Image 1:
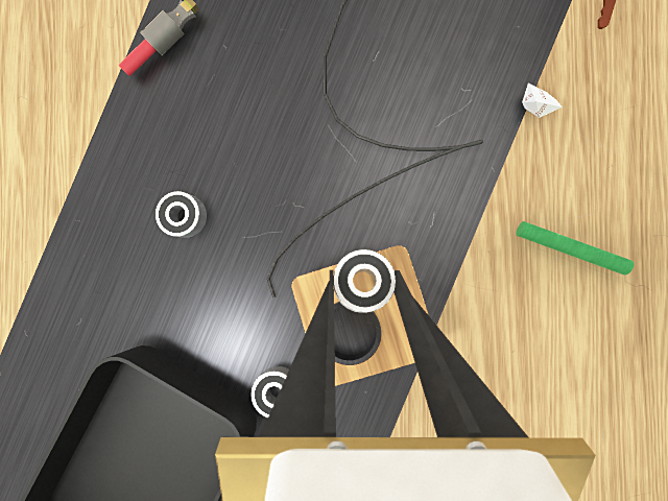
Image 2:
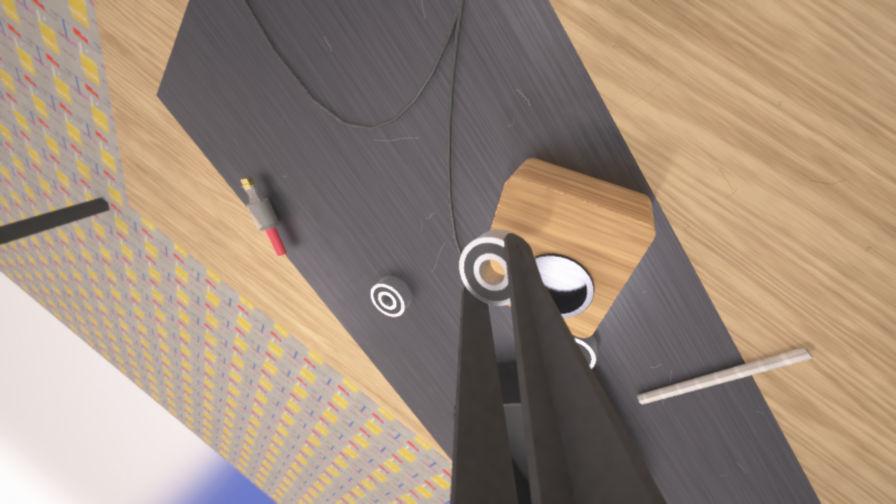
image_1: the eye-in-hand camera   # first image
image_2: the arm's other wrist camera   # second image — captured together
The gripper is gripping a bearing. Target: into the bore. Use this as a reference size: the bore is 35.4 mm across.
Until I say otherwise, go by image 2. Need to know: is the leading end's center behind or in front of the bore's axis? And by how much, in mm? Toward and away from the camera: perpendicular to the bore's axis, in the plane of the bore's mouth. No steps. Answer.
18.2 mm in front
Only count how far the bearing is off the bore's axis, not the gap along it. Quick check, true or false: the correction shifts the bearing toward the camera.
False
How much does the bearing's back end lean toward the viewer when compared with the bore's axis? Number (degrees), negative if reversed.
7.3
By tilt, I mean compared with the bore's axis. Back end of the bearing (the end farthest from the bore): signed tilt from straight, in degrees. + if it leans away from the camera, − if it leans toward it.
-7.3°
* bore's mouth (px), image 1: [348, 332]
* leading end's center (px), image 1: [362, 282]
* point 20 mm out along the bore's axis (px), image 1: [347, 339]
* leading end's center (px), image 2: [502, 262]
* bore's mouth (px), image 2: [553, 288]
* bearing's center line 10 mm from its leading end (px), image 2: [494, 269]
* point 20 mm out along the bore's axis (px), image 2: [547, 309]
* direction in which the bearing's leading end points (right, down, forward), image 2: [0.49, -0.31, 0.81]
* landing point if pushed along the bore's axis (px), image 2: [514, 242]
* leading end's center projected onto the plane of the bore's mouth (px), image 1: [362, 281]
